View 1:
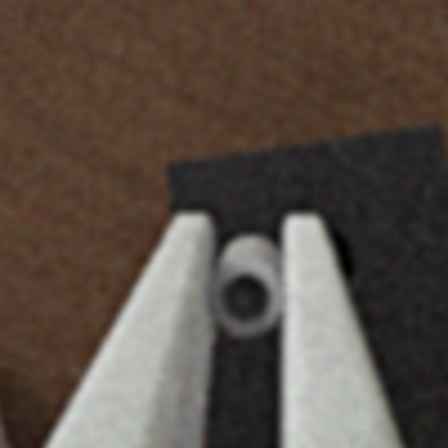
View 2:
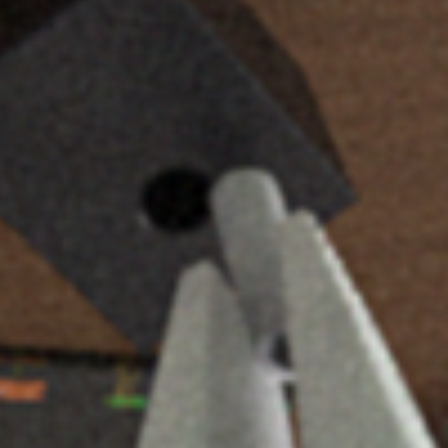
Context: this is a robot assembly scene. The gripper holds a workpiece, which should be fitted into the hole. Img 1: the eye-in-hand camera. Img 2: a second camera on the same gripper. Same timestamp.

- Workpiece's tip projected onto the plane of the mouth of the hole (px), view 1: (253, 265)
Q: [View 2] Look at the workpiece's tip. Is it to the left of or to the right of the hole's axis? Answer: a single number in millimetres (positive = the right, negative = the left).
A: +7.4
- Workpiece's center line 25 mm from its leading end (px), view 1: (247, 292)
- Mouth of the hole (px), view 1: (318, 265)
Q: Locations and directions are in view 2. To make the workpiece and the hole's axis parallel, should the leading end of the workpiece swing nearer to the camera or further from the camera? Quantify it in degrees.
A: Nearer, 1°
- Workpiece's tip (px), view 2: (244, 198)
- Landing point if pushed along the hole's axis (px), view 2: (236, 170)
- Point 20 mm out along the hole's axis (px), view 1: (324, 279)
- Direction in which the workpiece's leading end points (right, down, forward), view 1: [0.01, 0.11, 0.99]
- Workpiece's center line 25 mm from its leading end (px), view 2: (284, 324)
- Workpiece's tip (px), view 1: (252, 269)
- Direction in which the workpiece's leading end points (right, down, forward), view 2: [-0.15, -0.53, 0.83]
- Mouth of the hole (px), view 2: (178, 202)
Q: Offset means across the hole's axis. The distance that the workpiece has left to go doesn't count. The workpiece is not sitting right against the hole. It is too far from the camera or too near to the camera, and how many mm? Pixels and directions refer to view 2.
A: Too near to the camera, by 2.2 mm.
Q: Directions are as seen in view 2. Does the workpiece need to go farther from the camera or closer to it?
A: Farther from the camera, by 2.2 mm.
